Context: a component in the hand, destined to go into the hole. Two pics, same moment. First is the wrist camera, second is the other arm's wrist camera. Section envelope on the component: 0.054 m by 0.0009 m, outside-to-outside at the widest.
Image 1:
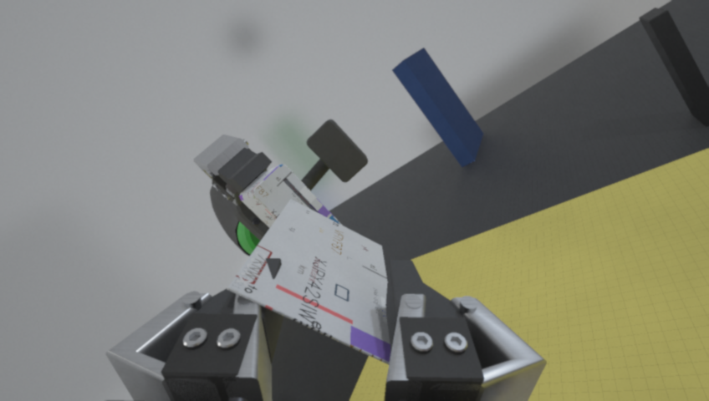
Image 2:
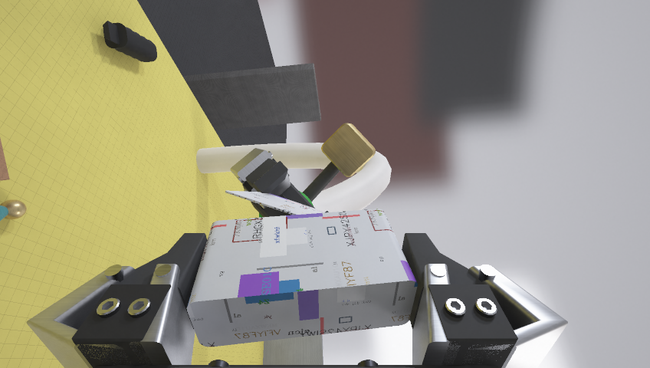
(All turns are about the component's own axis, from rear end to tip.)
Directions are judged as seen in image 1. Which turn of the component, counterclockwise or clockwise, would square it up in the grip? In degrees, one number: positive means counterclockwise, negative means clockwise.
+28
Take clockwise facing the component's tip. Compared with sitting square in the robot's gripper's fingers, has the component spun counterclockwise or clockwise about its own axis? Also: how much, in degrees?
Counterclockwise, 28°
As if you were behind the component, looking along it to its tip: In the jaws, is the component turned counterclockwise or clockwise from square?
Clockwise
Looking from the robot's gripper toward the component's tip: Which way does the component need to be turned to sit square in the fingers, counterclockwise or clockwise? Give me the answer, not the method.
Counterclockwise
